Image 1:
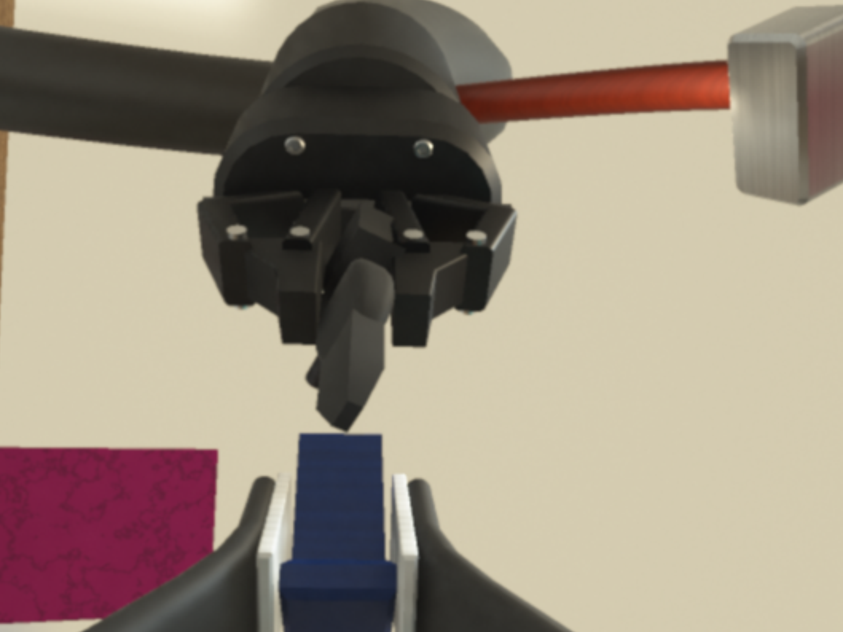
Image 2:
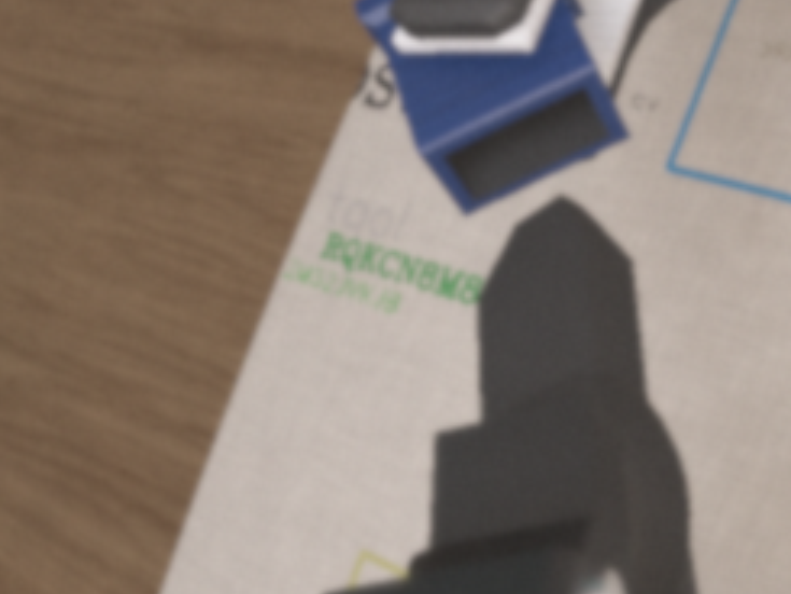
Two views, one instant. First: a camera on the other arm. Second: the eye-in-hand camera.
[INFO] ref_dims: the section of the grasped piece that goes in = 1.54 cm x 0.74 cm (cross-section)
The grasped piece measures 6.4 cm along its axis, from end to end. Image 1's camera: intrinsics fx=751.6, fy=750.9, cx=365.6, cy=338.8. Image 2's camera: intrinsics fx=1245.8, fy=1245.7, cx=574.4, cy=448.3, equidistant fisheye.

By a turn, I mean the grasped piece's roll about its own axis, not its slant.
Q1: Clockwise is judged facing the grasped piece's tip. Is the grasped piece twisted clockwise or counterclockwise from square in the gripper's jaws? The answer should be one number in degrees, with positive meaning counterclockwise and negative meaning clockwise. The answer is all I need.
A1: -26
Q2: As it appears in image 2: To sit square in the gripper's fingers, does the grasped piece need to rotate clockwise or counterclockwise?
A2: clockwise
